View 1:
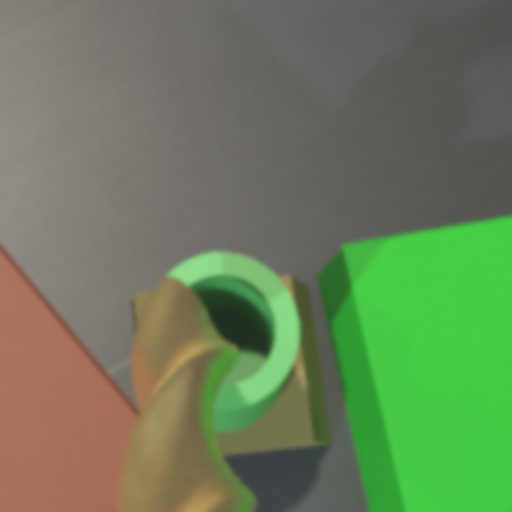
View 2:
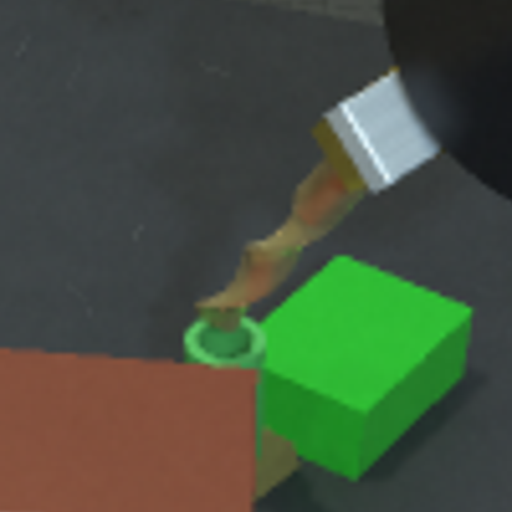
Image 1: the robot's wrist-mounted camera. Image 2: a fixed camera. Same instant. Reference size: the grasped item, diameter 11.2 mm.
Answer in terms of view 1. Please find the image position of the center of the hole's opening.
[221, 329]

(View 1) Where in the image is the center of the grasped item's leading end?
[186, 320]

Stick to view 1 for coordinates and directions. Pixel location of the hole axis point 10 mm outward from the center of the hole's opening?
[221, 314]

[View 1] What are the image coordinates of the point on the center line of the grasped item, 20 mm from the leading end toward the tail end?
[186, 401]

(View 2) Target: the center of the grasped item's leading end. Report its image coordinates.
[215, 316]

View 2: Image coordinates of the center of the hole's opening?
[225, 339]

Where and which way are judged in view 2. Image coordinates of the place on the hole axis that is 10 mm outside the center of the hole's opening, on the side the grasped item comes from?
[226, 305]

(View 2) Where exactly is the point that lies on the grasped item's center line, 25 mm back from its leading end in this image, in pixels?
[262, 266]

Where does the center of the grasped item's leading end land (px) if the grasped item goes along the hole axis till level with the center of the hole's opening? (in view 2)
[215, 349]

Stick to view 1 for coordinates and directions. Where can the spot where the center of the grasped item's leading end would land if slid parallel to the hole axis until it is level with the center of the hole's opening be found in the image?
[188, 333]

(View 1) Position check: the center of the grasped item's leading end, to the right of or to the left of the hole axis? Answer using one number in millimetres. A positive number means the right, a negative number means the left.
-3.9

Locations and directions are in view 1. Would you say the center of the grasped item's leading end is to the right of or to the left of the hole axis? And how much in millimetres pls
left, 3.9 mm

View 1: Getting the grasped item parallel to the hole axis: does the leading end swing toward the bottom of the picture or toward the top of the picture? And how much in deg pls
down, 31°

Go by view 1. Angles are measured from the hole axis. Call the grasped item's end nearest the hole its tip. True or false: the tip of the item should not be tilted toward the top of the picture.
True

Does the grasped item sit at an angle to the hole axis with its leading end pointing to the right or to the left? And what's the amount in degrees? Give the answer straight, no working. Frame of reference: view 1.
left, 1°

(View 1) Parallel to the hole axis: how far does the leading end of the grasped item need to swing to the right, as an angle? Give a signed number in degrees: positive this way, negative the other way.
1

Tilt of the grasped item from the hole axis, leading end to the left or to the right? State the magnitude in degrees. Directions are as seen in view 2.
left, 23°

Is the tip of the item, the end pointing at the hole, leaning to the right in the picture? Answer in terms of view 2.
No

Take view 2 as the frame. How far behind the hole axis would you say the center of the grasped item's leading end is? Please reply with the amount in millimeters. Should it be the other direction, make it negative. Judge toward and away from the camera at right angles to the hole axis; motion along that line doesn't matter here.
-3.3

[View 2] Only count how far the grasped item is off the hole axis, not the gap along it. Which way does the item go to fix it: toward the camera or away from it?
Away from the camera, 3.3 mm.
